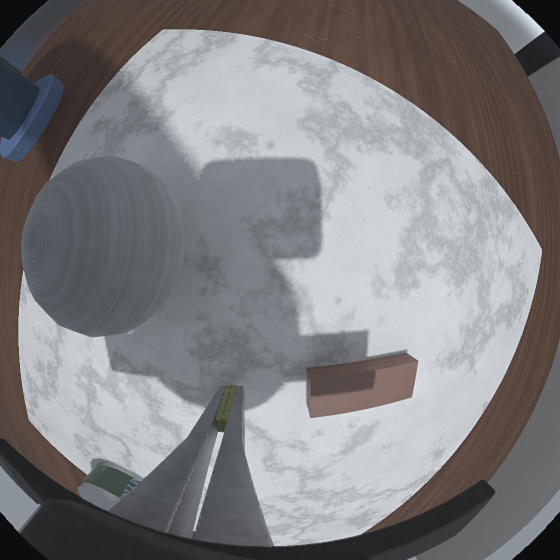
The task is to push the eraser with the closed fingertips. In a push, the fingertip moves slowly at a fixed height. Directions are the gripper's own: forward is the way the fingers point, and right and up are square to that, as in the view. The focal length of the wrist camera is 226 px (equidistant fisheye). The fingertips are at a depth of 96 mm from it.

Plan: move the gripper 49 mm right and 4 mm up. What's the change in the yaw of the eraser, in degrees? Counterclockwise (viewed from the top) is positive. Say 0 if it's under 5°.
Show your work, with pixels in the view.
The push goes from [232, 391] to [336, 378].
In the view, it goes mostly right.
The center of mass is at [363, 385].
The push's line passes above the center of mass.
Pushing right, above the center of mass, turns it clockwise.
Answer: -6
